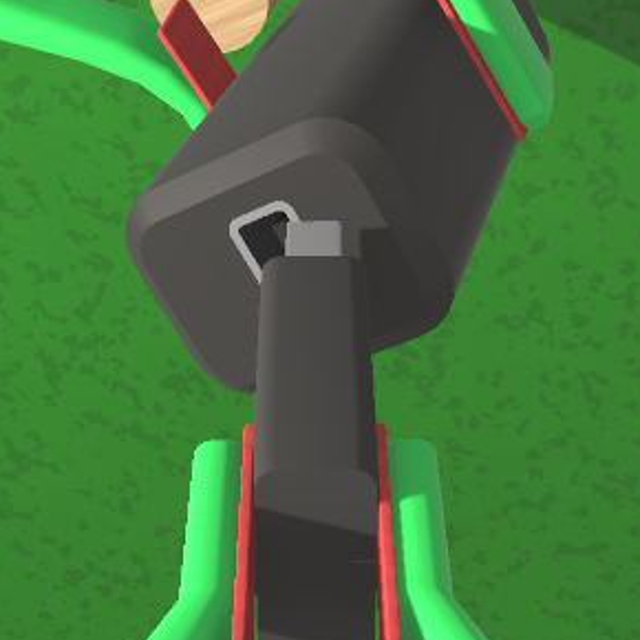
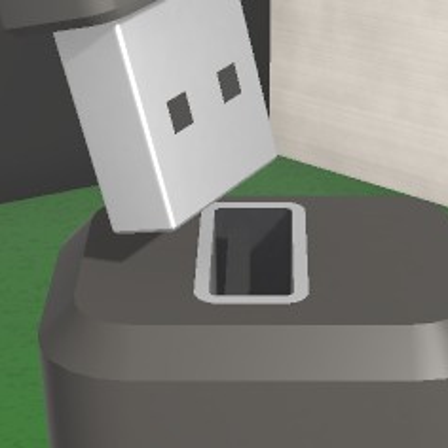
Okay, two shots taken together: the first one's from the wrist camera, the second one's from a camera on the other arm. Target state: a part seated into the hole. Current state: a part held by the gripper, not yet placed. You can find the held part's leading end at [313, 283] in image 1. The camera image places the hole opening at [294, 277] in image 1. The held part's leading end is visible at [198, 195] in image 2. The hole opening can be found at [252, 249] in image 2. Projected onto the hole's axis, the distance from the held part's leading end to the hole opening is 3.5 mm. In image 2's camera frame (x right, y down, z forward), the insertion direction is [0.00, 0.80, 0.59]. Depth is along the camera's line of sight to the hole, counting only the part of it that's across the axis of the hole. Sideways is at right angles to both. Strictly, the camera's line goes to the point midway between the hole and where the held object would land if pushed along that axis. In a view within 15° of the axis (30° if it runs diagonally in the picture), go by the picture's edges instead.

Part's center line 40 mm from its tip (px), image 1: [316, 565]
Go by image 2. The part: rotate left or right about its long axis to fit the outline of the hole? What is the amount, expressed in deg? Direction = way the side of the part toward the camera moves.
Right, 30°
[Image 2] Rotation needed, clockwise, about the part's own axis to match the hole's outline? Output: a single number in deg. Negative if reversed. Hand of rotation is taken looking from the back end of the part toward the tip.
-30
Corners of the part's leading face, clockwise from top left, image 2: [111, 235], [220, 162], [280, 157], [174, 232]
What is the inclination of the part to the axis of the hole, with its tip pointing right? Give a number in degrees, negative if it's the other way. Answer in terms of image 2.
13
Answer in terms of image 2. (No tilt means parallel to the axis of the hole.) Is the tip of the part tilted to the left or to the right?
The tip is tilted to the right.
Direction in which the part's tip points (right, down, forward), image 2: [0.23, 0.85, 0.48]
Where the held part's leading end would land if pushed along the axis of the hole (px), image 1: [324, 265]
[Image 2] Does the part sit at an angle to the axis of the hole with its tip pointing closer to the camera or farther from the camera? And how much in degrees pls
Closer, 7°
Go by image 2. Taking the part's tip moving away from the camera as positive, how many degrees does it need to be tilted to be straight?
7°
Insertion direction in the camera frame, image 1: [0.26, -0.50, 0.82]
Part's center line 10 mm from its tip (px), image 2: [152, 25]
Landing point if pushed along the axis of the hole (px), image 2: [200, 249]
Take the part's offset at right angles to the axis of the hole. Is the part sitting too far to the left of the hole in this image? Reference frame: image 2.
Yes
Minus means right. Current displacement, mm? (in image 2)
3 mm
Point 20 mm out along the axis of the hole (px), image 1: [226, 394]
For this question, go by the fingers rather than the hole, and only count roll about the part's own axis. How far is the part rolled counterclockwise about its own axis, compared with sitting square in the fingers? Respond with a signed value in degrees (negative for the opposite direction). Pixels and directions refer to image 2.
0
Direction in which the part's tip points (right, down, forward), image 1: [0.00, -0.50, 0.86]
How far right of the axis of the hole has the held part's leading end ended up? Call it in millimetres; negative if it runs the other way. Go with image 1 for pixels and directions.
2
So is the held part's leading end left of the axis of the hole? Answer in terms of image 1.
No
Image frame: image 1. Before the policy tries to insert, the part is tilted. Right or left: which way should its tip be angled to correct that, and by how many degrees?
Right, 13 degrees
